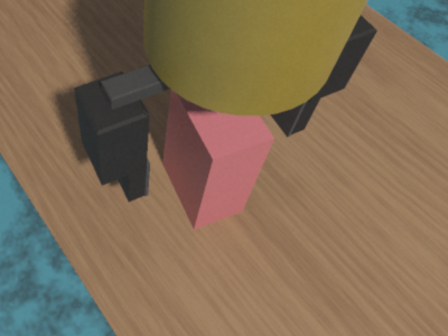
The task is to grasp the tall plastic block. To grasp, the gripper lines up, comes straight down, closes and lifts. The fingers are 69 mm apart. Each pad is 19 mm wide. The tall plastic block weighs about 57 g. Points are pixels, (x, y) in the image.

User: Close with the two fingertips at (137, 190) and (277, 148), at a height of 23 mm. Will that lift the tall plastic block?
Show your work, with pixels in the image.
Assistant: Way in: clear.
The fingers overlap it by 43 mm from their tips.
Width at the pads: 26 mm
Once gripped, the pads press on it head-on.
Weight: about 57 g
Center of mass: (209, 153), 3 mm horizontally from the middle of where it's gripped
The pads can hold that.
Answer: Yes.
